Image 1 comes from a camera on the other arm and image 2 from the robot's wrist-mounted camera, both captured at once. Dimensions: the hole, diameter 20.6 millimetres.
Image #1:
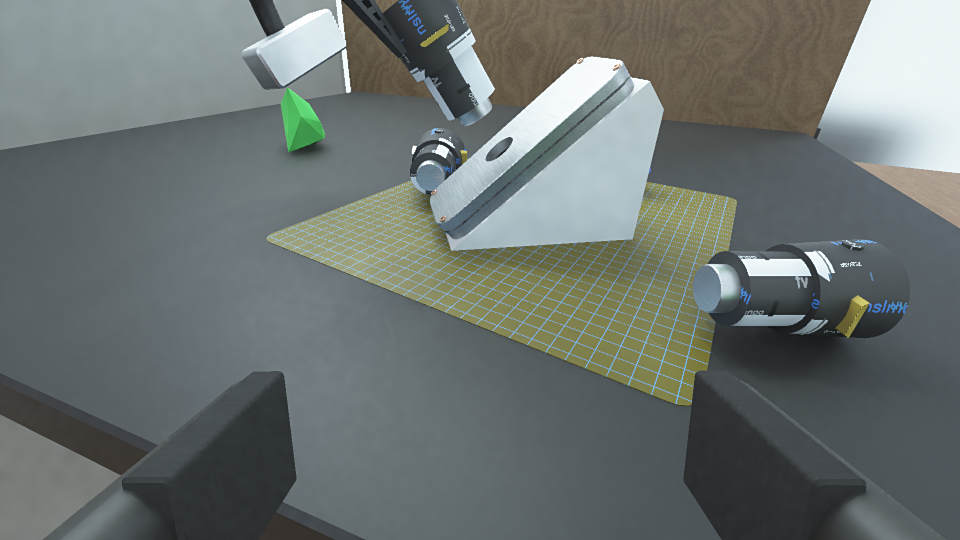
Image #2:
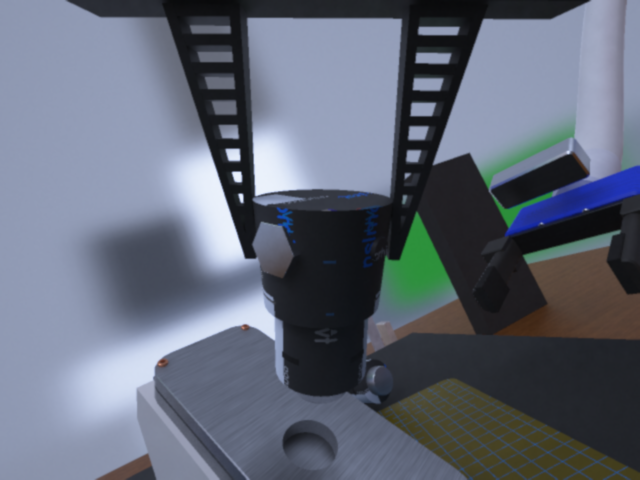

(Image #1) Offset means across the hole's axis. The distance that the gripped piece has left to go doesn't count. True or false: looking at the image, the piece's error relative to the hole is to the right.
True

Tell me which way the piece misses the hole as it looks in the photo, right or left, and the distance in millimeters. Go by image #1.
Right, 2.1 millimeters

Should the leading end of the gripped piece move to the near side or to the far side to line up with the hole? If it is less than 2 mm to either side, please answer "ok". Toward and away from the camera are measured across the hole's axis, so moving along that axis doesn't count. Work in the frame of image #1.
Far side

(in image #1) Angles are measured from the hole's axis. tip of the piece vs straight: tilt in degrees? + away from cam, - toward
-3.1°

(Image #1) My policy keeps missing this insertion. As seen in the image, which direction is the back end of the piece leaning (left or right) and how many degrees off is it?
Right, 7.8 degrees
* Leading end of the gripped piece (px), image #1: [477, 116]
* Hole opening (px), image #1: [498, 149]
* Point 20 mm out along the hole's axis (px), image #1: [478, 123]
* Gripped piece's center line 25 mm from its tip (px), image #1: [453, 75]
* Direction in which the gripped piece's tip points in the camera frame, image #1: [0.52, 0.71, 0.48]
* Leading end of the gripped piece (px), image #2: [320, 384]
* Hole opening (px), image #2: [310, 443]
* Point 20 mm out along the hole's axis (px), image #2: [318, 400]
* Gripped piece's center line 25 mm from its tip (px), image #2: [321, 320]
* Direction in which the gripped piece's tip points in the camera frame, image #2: [-0.01, 0.96, 0.27]
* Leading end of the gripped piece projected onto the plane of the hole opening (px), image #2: [311, 435]
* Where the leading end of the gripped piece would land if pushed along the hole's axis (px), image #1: [502, 148]

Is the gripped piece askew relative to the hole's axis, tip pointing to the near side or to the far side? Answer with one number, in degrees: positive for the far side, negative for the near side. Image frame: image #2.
-2.0
